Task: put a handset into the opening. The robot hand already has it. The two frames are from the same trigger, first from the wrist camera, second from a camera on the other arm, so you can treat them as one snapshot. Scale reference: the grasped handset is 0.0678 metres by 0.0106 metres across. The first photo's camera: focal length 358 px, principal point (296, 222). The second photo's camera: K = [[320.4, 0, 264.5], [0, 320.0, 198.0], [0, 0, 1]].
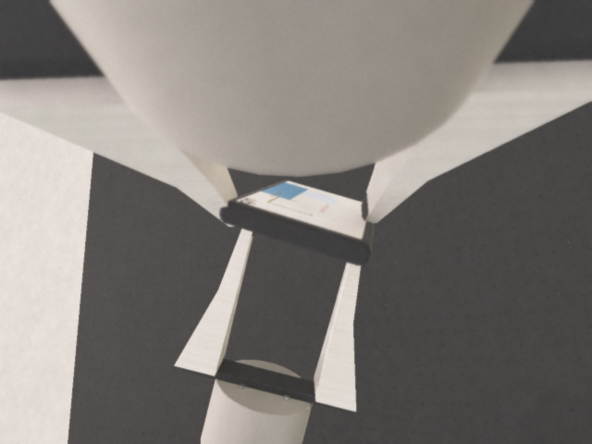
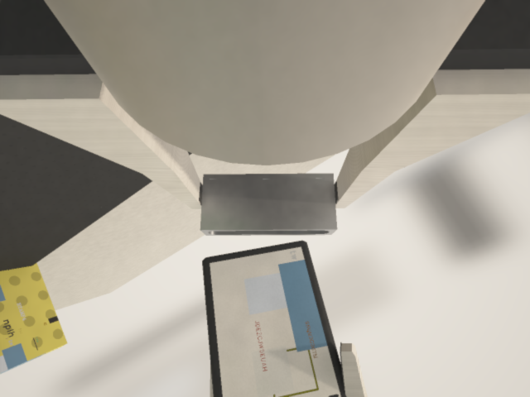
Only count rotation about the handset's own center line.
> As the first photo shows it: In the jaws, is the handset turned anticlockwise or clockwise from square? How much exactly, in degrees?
16 degrees clockwise

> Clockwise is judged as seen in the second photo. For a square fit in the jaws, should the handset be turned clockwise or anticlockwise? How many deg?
16 degrees anticlockwise

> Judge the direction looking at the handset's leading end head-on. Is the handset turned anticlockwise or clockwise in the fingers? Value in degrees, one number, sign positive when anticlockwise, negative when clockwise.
16

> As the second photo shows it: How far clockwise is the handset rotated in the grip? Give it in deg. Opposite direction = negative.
16
